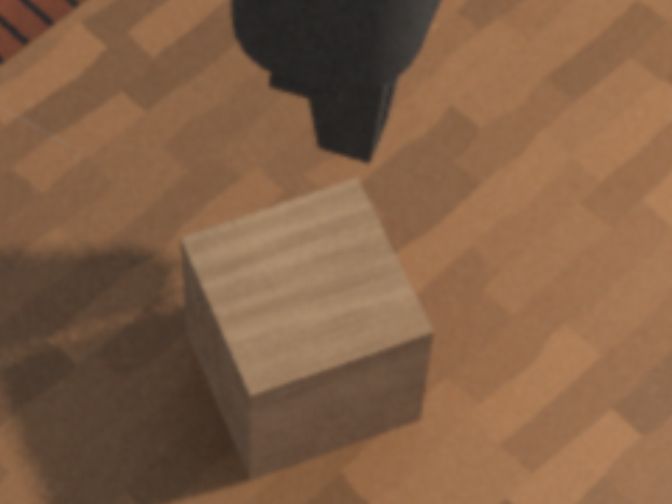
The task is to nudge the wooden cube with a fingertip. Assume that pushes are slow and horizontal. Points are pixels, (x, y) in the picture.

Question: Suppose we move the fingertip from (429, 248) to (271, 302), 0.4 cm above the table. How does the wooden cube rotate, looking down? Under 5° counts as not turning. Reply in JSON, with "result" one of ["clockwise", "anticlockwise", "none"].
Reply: {"result": "anticlockwise"}

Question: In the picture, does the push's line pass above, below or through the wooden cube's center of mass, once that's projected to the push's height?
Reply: Above it

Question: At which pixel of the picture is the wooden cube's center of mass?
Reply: (303, 331)
